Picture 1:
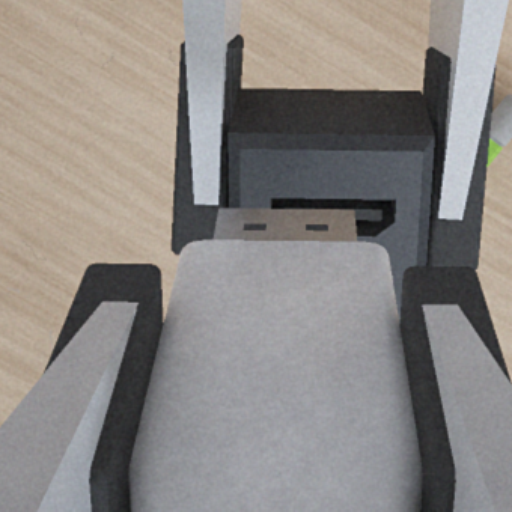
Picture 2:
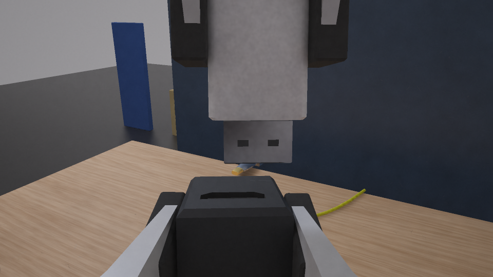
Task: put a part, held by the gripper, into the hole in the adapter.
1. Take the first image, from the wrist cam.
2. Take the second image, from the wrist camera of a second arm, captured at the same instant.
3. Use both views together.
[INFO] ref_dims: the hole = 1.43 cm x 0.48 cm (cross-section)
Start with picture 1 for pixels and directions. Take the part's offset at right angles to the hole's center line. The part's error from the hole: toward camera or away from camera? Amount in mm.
Toward camera, 3.1 mm.
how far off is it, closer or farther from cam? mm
closer, 3.1 mm
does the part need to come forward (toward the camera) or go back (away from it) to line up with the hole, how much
back, 3.1 mm
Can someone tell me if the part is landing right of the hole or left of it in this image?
It's landing left of it.
